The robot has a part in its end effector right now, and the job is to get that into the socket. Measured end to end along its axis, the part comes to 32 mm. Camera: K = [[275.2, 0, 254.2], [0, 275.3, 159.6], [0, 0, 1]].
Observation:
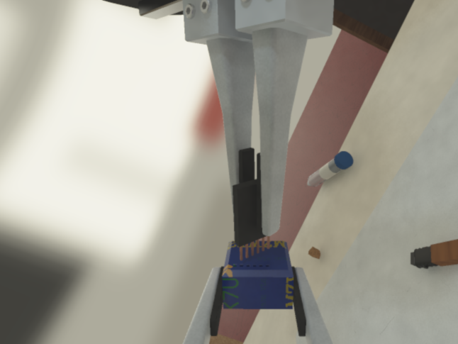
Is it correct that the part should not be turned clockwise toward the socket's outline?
No
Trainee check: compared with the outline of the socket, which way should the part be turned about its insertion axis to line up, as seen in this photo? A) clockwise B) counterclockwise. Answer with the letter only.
A
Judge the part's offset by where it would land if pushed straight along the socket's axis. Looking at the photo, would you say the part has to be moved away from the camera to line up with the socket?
No
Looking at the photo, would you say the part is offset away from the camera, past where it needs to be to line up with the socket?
Yes
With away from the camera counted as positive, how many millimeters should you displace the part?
-4 mm
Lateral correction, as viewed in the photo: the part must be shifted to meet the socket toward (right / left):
Left
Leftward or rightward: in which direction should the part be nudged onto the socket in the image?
Leftward
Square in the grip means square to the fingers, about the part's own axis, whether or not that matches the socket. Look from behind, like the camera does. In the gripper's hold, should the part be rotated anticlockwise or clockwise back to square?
It should be rotated anticlockwise by 17 degrees.
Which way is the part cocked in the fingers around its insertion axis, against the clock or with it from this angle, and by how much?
With the clock, 17°
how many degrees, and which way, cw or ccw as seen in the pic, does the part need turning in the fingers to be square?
17° ccw
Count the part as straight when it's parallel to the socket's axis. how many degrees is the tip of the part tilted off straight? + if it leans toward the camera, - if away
-7°
